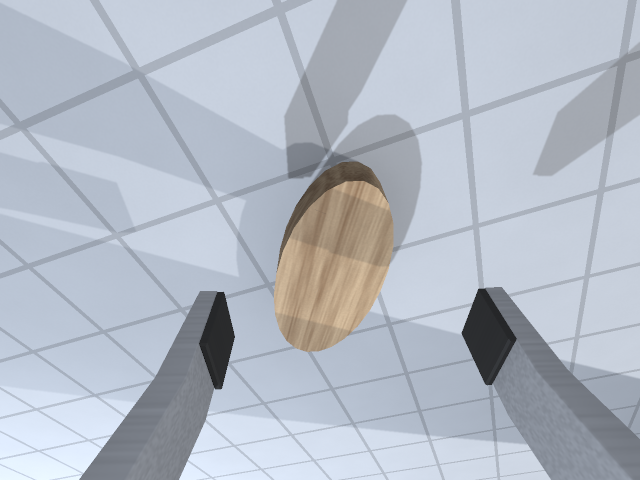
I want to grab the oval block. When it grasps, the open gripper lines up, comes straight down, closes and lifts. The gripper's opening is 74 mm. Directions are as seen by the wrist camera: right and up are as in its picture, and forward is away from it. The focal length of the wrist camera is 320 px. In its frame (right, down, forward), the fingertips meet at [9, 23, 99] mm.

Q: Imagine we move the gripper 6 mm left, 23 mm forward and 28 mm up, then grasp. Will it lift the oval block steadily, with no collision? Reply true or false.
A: true

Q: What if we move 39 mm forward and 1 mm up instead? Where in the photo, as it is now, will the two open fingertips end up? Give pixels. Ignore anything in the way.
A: [255, 291] and [426, 289]

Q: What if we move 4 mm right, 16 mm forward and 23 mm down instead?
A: [255, 368] and [459, 365]

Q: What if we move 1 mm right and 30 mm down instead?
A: [235, 412] and [473, 408]
